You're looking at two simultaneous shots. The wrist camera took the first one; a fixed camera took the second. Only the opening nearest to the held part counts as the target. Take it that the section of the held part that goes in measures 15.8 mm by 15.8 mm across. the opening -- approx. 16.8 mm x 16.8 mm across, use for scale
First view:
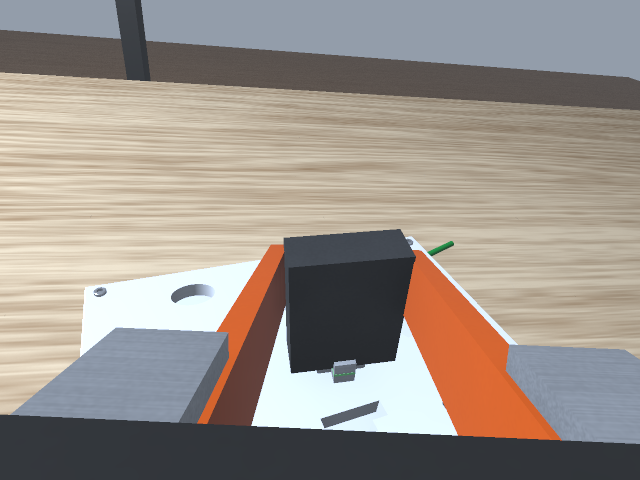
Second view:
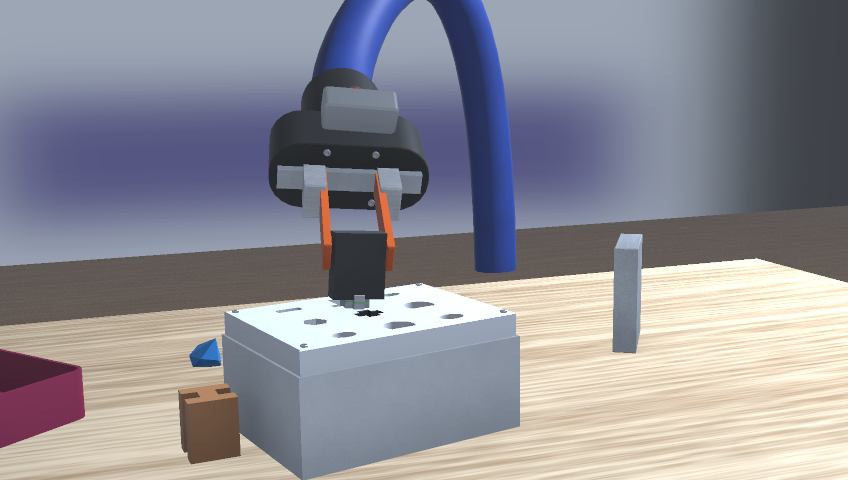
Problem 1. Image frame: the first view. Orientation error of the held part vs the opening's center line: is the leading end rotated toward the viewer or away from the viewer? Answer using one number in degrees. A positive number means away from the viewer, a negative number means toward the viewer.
2.1

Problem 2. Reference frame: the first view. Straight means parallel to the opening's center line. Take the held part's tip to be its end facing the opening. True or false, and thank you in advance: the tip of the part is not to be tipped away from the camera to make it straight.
True

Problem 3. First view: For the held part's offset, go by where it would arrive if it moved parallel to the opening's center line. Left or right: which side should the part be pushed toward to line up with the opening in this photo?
left

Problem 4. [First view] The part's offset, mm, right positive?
8 mm

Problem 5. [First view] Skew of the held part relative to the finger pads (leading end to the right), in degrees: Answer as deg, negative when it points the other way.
0.0

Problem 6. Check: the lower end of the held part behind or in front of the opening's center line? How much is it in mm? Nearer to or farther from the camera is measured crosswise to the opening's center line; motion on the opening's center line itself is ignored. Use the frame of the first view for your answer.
In front, 8 mm

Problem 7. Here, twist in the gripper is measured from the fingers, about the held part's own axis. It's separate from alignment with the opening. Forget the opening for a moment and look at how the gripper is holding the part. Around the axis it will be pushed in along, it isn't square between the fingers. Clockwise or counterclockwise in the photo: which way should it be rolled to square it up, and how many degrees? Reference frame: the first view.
clockwise, 11.4 degrees

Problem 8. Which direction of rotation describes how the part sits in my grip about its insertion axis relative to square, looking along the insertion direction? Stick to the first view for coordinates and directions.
Counterclockwise

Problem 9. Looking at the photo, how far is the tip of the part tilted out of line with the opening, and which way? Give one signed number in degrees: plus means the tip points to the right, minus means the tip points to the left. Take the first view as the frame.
3.9°

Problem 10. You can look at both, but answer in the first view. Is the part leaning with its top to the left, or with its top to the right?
Top to the left

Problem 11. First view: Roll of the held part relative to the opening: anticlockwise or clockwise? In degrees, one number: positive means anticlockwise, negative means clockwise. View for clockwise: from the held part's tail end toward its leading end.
-12.4

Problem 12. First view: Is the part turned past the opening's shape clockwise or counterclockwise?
clockwise
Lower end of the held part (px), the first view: (338, 362)
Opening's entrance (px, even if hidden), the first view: (317, 343)
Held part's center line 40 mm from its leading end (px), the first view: (346, 269)
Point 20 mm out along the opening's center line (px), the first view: (323, 301)
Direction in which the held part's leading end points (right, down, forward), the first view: [-0.02, 0.81, 0.58]
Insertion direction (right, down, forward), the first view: [-0.10, 0.82, 0.56]
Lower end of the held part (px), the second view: (355, 307)
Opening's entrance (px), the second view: (368, 313)
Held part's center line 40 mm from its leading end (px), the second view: (358, 244)
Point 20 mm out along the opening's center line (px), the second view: (367, 281)
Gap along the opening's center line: 2 mm
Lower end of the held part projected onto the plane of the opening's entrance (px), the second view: (355, 310)
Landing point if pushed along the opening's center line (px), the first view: (338, 366)

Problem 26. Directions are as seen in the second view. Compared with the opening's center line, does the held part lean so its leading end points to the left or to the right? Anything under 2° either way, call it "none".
Left
